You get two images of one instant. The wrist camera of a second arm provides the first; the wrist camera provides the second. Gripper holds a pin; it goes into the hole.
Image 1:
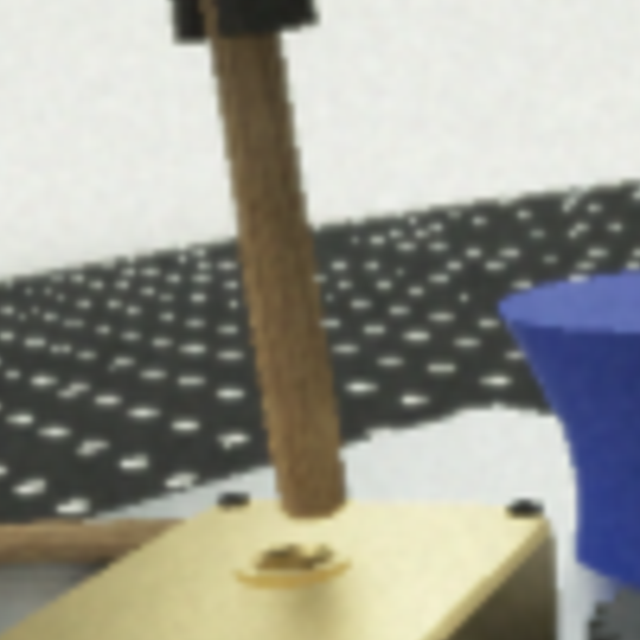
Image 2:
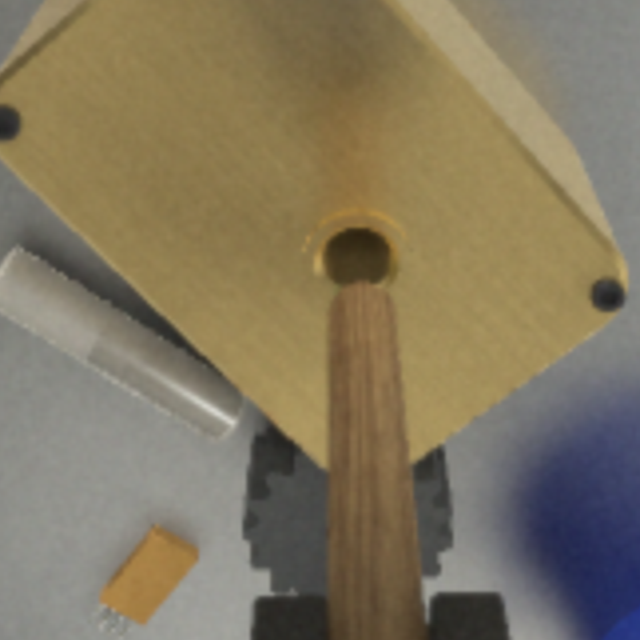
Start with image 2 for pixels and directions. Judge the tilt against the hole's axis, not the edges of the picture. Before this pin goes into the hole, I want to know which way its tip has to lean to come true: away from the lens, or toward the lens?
Toward the lens
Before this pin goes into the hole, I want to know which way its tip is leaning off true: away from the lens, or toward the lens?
Away from the lens
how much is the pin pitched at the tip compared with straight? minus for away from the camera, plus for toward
-2°
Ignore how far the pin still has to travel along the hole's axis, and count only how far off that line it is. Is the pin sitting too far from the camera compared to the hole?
Yes
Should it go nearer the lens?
Yes
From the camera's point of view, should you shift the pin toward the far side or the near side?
The near side
